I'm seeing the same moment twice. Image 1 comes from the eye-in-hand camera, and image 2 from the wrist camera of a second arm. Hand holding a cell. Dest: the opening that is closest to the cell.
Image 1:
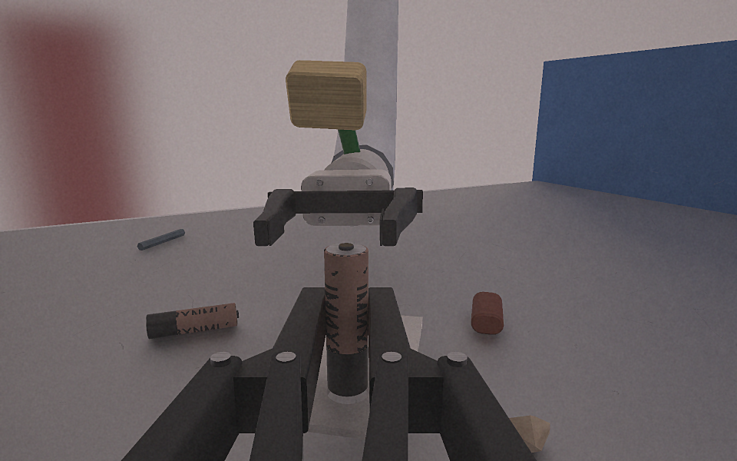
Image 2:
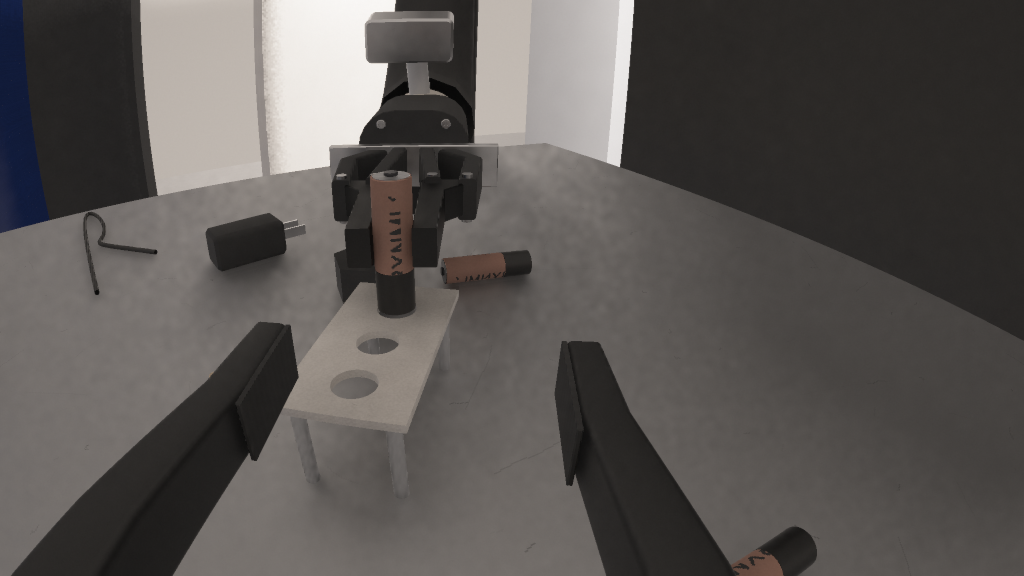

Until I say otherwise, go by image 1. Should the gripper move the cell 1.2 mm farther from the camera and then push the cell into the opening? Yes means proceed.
No. That move goes the wrong way. Move the cell 1.2 mm closer to the camera. Then slide it straight in.
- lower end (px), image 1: (347, 385)
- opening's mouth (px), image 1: (348, 390)
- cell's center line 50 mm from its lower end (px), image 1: (346, 248)
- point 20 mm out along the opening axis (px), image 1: (347, 338)
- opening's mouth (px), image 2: (396, 308)
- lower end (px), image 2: (396, 306)
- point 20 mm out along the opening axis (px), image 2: (394, 259)
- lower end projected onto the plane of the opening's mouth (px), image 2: (397, 310)
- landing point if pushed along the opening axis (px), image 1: (347, 388)
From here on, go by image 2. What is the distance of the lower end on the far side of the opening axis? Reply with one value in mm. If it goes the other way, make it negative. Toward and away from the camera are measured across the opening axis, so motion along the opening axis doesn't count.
-1.2
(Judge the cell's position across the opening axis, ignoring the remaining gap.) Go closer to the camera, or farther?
Farther.
